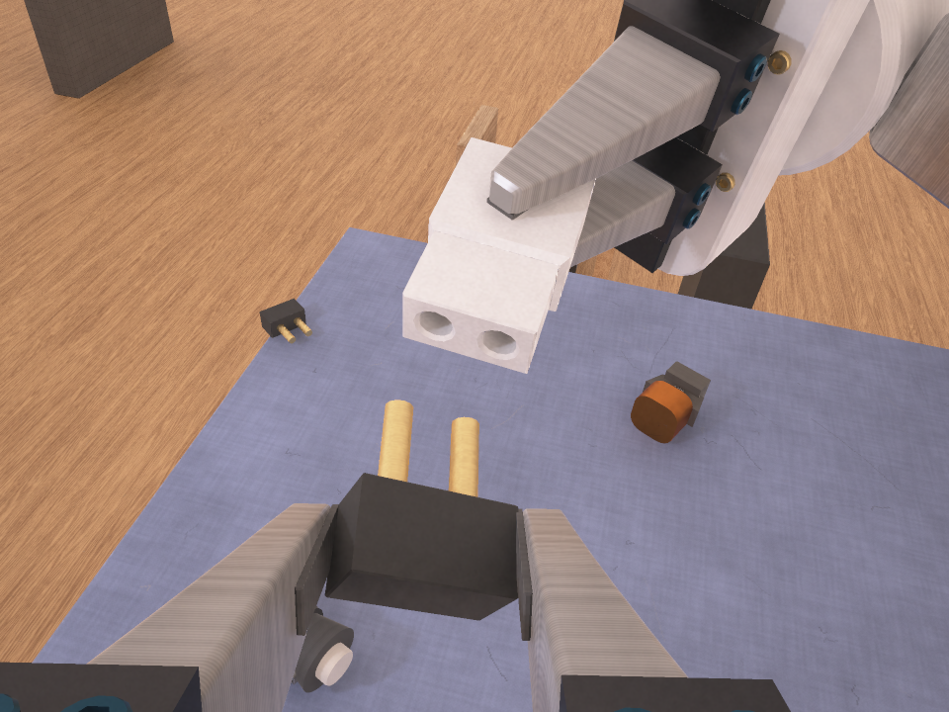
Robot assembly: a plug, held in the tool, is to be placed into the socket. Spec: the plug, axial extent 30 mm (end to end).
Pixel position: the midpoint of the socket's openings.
(466, 335)
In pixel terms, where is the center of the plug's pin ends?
(432, 415)
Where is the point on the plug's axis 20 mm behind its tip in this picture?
(425, 529)
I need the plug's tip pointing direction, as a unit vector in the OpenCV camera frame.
[0.02, -0.82, 0.58]
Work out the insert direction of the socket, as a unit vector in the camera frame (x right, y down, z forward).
[0.29, -0.75, 0.59]
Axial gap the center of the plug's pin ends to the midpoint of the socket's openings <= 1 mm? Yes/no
No
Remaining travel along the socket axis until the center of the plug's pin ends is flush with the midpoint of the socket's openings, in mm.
16.6 mm
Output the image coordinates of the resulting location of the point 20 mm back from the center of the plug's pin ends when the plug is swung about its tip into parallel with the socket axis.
(389, 521)
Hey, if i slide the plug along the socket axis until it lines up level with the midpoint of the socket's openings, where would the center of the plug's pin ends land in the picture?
(463, 342)
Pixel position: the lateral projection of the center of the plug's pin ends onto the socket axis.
(435, 409)
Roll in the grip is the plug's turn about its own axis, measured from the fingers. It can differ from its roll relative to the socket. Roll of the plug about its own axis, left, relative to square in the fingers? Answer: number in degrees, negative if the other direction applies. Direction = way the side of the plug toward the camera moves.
-25
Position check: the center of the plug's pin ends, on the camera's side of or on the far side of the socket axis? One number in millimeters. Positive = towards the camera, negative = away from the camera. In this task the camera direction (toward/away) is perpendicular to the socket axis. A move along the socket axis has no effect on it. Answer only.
-2.2
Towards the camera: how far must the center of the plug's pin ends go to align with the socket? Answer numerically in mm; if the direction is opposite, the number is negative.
2.2
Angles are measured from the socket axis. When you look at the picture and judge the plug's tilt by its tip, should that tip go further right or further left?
The tip should go further right.
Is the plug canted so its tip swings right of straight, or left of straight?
Left
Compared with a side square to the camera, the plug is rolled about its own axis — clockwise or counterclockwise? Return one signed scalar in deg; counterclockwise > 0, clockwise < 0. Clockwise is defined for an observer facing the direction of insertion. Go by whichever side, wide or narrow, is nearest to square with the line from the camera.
-21
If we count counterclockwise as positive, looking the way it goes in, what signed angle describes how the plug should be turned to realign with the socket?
21°
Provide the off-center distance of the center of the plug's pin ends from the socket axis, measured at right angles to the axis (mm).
2.2 mm
